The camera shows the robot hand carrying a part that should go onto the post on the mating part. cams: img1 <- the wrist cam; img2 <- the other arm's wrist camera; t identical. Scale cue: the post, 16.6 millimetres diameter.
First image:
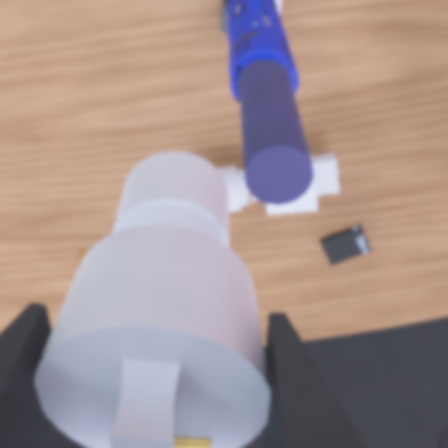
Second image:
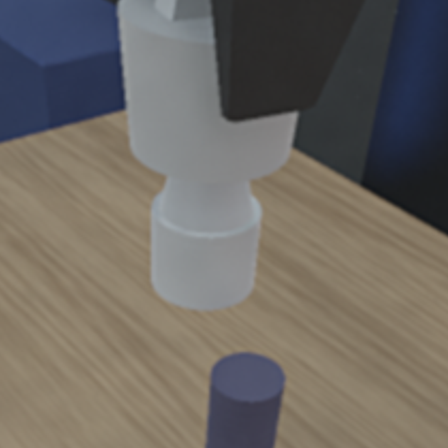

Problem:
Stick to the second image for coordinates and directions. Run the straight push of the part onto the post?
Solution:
No. Move the part 12.0 mm right and 20.5 mm toward the camera. Then push it straight on.
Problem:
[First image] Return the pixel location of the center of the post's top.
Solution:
(279, 176)
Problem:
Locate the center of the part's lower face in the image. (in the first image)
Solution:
(176, 196)
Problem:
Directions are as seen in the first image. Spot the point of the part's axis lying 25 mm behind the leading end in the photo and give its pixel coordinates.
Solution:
(167, 269)
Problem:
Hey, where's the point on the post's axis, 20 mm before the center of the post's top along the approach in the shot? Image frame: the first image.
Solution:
(286, 226)
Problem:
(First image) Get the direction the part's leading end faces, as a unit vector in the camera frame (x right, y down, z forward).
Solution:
[0.03, -0.41, 0.91]
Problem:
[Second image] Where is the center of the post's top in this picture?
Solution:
(248, 376)
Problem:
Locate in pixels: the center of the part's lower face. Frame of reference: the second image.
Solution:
(202, 280)
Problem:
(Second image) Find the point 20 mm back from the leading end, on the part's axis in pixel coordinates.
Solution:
(207, 200)
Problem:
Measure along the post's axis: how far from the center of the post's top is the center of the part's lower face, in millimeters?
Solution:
10.0 mm
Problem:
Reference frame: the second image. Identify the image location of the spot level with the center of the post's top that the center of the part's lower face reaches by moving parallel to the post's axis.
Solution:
(200, 316)
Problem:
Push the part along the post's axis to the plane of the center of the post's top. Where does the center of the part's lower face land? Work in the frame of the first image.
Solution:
(179, 173)
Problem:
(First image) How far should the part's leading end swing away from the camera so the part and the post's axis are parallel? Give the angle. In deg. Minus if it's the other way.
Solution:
0
